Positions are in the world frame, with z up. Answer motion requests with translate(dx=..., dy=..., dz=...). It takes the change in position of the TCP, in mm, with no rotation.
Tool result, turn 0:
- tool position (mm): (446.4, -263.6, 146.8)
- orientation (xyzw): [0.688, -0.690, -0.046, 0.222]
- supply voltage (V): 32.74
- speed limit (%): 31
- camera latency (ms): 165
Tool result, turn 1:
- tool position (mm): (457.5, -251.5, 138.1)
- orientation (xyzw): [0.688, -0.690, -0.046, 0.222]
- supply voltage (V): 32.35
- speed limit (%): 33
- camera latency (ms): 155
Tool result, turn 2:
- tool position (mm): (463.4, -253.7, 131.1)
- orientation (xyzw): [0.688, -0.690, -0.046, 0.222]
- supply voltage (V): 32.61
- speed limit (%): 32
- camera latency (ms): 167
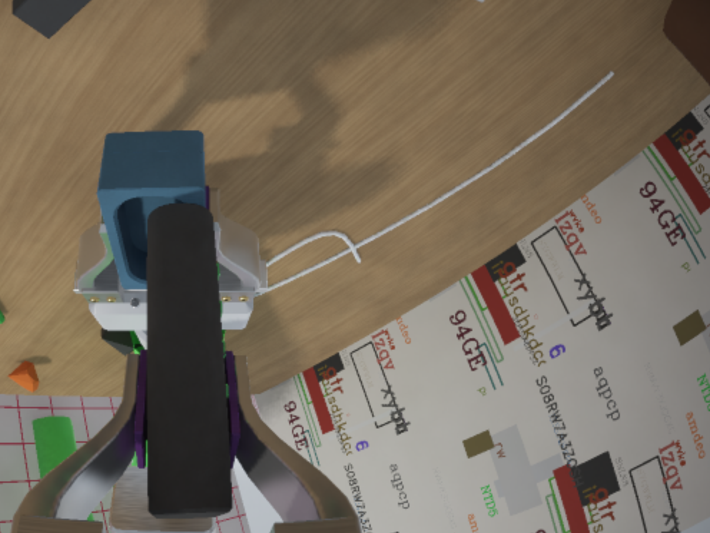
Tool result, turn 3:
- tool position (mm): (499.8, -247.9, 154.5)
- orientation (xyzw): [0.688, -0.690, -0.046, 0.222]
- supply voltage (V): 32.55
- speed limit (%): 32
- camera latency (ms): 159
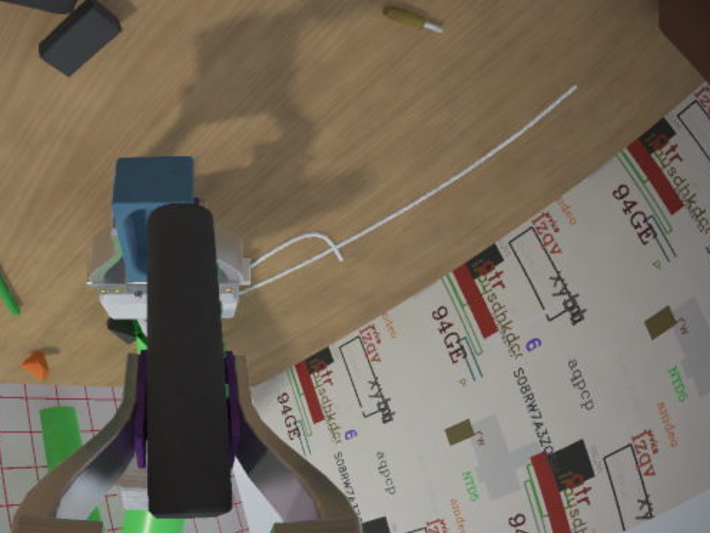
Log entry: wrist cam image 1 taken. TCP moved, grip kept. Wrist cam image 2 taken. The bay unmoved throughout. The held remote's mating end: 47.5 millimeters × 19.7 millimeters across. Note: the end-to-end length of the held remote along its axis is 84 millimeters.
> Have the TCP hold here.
translate(dx=0.0, dy=0.0, dz=0.0)

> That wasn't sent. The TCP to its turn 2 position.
translate(dx=-36.4, dy=-5.8, dz=-23.4)
